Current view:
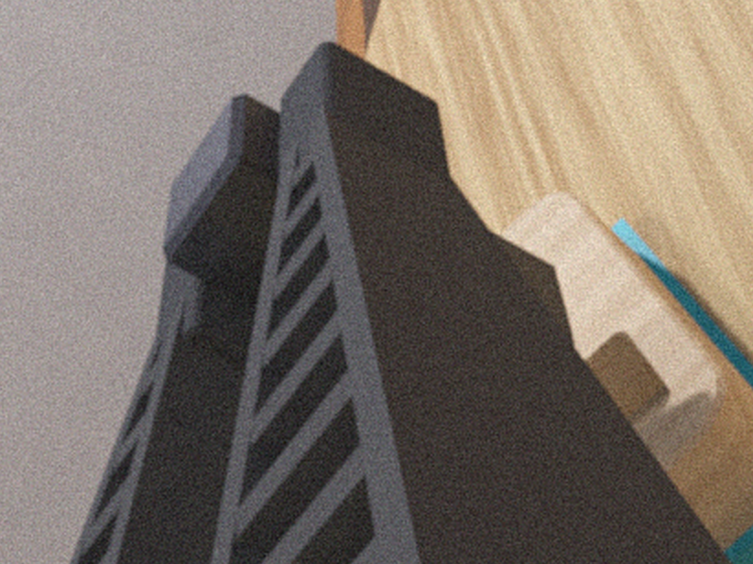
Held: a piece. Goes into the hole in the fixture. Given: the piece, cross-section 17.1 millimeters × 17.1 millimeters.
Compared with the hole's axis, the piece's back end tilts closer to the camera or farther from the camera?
farther
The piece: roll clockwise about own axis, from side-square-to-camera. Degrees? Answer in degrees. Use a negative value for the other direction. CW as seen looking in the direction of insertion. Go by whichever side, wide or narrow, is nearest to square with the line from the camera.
27.5
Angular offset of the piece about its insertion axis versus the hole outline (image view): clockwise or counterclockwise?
clockwise
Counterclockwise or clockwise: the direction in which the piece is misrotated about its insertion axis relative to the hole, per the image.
clockwise
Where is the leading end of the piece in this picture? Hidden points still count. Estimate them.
(531, 350)
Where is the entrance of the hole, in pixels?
(593, 410)
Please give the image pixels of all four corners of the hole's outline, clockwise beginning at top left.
(518, 423), (621, 325), (675, 397), (561, 503)
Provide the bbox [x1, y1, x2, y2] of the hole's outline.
[518, 325, 675, 503]
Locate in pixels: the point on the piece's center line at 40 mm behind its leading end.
(264, 206)
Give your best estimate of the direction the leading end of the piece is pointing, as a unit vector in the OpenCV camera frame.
[0.85, 0.48, 0.24]
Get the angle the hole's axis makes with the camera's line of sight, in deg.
55.7 degrees
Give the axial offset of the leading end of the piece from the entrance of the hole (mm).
12.5 mm
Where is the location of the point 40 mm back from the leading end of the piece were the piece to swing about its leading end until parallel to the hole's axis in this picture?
(312, 155)
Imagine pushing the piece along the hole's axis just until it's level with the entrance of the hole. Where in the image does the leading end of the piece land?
(594, 406)
